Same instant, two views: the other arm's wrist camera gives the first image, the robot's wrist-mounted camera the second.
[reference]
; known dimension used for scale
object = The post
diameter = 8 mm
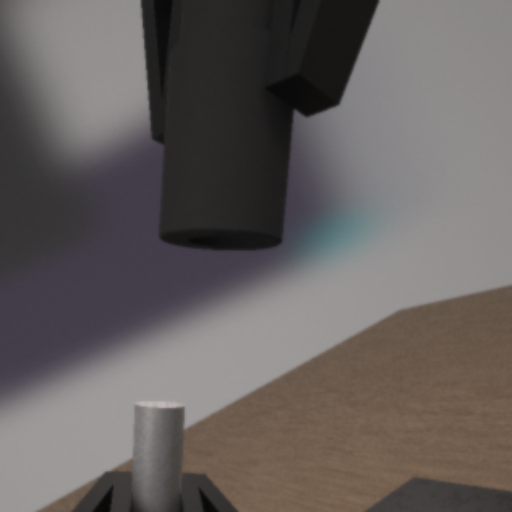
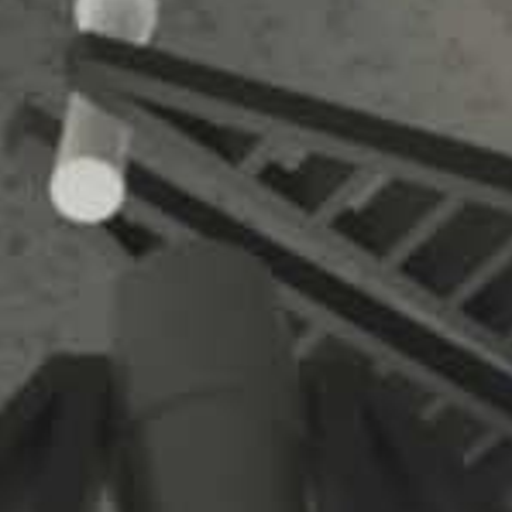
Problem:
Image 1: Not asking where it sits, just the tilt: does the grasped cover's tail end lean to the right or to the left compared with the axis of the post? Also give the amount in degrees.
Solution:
Right, 1°
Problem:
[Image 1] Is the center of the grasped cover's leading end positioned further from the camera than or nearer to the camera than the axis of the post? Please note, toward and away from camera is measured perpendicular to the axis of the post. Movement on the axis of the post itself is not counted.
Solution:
Nearer
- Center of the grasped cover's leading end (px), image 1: (219, 242)
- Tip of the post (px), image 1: (159, 404)
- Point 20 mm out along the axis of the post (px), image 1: (165, 276)
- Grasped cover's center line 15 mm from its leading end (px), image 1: (228, 126)
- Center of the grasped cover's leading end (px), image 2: (197, 312)
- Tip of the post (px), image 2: (87, 190)
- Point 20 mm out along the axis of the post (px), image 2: (71, 281)
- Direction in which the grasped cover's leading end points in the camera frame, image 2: [-0.08, -0.43, 0.90]
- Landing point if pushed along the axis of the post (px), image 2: (194, 199)
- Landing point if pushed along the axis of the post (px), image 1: (210, 415)
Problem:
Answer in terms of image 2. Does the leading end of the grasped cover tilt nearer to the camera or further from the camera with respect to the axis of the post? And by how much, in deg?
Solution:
0°
